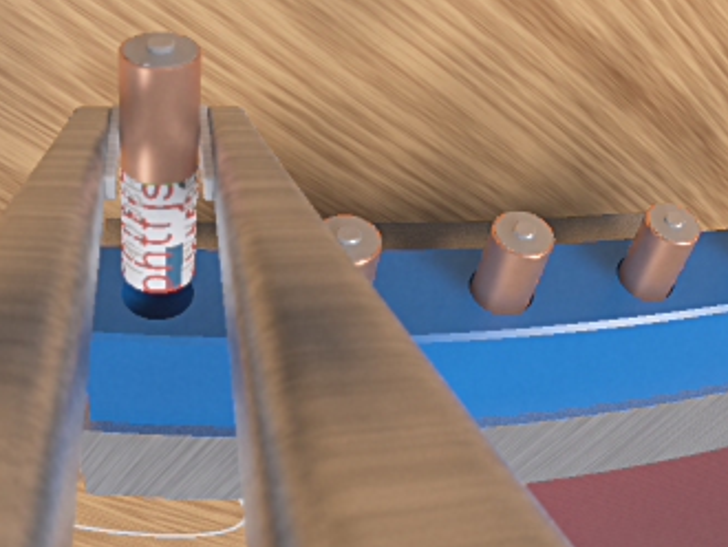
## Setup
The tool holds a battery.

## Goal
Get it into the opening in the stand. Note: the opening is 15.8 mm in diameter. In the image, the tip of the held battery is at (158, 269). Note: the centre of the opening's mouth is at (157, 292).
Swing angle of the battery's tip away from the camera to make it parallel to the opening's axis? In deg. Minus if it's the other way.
6.0
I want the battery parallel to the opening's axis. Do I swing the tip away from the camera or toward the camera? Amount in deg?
6.0° away
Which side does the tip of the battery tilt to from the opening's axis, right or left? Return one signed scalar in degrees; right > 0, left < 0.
-0.2
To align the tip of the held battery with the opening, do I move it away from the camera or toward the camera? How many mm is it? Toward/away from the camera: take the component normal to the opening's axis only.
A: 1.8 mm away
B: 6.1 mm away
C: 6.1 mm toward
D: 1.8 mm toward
B
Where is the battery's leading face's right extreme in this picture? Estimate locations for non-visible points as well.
(193, 269)
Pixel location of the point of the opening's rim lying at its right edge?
(193, 292)
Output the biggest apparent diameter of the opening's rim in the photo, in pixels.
72
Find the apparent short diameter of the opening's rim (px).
54
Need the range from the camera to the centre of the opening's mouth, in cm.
18.4 cm
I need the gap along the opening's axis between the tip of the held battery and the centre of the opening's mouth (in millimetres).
14.3
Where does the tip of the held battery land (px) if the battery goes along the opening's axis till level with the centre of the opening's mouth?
(158, 313)
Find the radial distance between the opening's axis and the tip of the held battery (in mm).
6.1
